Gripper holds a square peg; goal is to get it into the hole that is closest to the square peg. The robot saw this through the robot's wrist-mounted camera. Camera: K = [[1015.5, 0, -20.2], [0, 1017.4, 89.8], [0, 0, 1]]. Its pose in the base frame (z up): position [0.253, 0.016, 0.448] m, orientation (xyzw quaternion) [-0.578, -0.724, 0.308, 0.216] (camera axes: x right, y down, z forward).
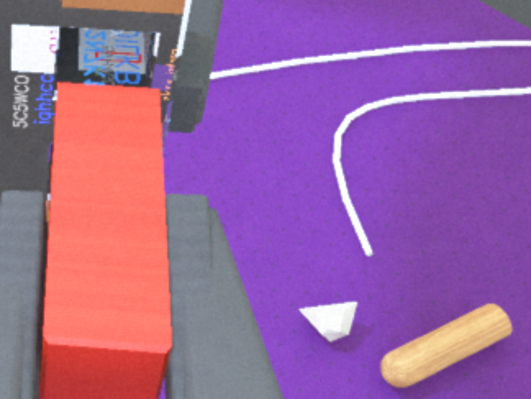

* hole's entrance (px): [103, 67]
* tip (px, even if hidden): [104, 118]
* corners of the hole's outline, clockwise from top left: [59, 28], [157, 34], [146, 104], [54, 98]
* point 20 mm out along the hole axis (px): [103, 158]
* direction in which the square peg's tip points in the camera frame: [0.09, -0.69, 0.72]
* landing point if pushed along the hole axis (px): [104, 67]
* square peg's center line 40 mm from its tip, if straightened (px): [102, 344]
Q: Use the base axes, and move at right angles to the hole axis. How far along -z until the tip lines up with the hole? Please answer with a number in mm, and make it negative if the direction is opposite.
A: -0.1
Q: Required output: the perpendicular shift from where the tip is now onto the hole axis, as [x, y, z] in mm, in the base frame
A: [0.0, -0.1, 0.1]
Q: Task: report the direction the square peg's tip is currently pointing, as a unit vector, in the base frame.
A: [-0.99, -0.15, -0.04]
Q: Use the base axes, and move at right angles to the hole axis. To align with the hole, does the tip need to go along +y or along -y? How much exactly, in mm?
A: -y, 0.1 mm
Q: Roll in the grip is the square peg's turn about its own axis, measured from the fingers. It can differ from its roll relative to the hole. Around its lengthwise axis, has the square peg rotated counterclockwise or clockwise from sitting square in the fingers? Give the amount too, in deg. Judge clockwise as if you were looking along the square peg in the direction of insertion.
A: clockwise, 4°
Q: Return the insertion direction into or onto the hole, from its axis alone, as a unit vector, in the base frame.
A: [-0.99, -0.15, -0.04]
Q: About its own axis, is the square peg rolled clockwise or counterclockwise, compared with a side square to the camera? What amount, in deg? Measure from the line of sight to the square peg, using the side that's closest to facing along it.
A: clockwise, 4°
